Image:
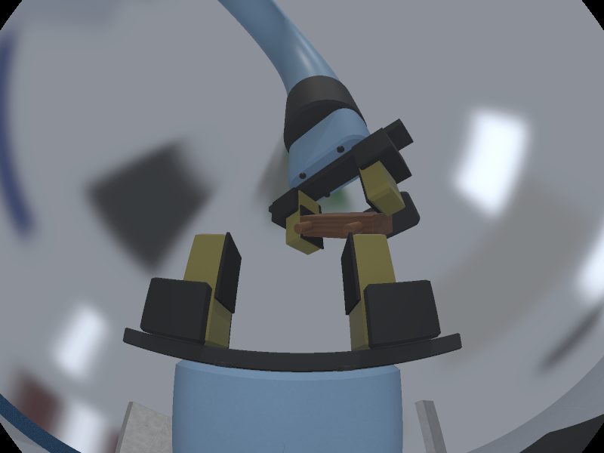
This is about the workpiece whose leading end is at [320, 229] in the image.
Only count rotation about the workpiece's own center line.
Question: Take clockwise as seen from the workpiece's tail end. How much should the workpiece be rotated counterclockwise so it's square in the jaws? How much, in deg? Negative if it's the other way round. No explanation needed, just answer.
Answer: -25
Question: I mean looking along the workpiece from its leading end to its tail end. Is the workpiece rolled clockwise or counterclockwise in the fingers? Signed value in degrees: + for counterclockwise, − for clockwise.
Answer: -25
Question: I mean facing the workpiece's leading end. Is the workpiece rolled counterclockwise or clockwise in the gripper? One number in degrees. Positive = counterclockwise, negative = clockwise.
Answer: -25
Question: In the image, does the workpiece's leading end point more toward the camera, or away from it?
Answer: toward
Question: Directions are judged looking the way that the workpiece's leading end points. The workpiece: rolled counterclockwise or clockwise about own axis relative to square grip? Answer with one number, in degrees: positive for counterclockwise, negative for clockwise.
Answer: 25
